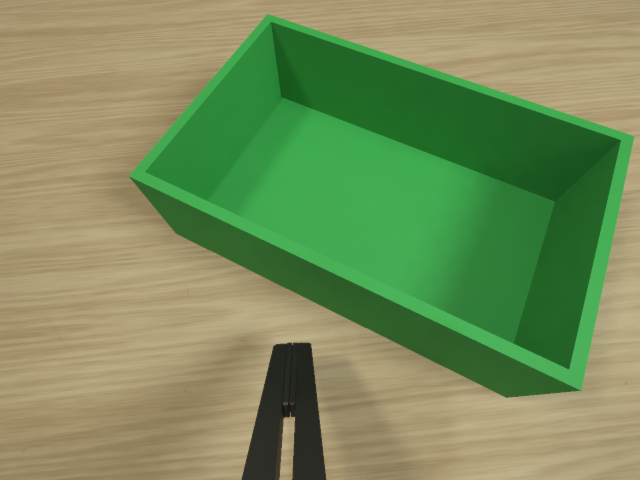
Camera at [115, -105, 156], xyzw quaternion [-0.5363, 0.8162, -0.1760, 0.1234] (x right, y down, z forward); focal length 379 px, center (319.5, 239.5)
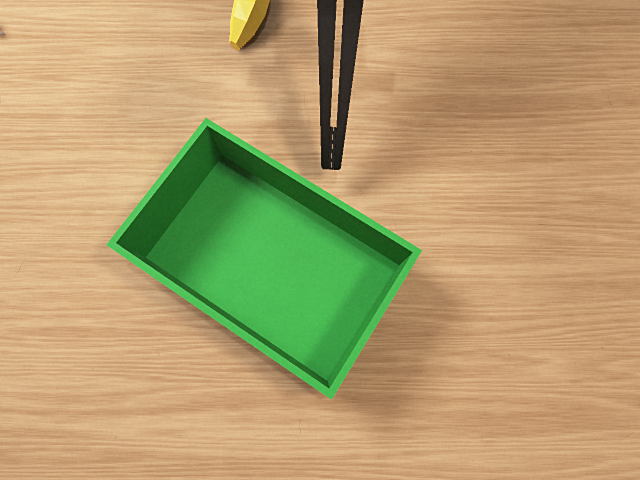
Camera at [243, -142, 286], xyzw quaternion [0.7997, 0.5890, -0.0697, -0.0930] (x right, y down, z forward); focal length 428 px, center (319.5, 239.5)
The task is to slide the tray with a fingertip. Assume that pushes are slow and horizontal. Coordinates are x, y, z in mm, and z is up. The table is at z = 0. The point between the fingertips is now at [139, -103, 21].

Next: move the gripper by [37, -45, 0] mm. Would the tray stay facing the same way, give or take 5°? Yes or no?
Yes
